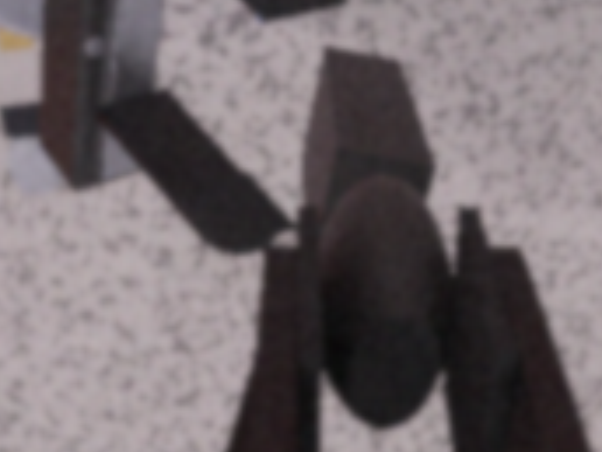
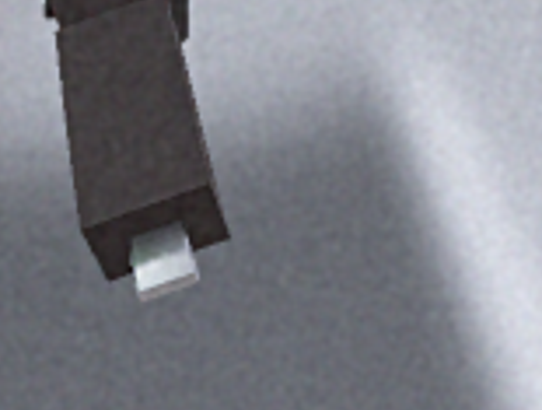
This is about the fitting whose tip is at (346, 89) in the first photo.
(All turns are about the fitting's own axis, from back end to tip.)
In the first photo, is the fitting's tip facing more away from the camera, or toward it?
away

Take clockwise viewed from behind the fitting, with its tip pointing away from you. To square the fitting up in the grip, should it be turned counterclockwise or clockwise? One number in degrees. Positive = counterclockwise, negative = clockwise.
11

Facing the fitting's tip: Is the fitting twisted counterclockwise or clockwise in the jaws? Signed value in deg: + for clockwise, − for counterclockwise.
-11
